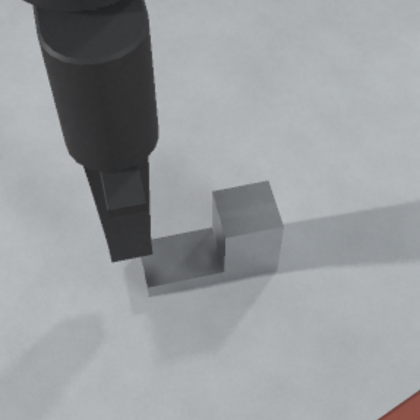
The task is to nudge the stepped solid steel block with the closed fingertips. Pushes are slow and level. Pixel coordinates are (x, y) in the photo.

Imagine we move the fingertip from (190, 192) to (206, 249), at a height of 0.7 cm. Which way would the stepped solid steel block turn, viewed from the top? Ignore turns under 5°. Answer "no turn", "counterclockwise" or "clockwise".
counterclockwise
